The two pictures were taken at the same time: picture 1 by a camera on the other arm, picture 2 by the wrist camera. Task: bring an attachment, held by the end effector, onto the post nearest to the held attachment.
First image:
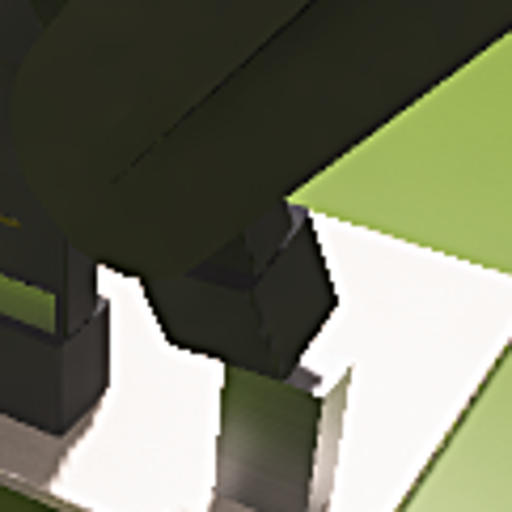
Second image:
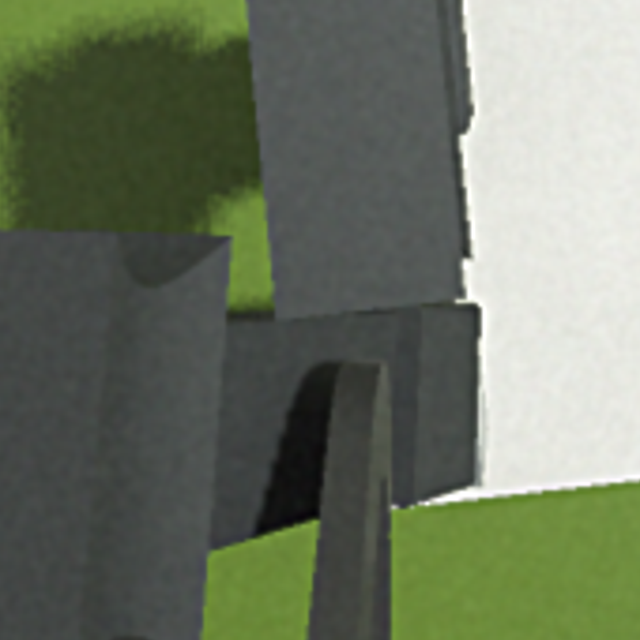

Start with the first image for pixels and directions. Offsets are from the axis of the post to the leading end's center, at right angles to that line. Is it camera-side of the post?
No.
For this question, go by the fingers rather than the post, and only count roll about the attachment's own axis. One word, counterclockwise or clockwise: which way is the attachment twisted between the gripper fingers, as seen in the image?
clockwise
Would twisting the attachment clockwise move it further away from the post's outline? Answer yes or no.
Yes
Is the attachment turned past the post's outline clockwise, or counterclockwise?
clockwise
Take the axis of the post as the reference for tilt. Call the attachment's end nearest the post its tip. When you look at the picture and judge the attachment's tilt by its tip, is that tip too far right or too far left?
The tip is too far right.
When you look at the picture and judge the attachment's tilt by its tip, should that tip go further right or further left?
The tip should go further left.
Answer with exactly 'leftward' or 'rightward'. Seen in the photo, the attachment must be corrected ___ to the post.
rightward
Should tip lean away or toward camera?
toward
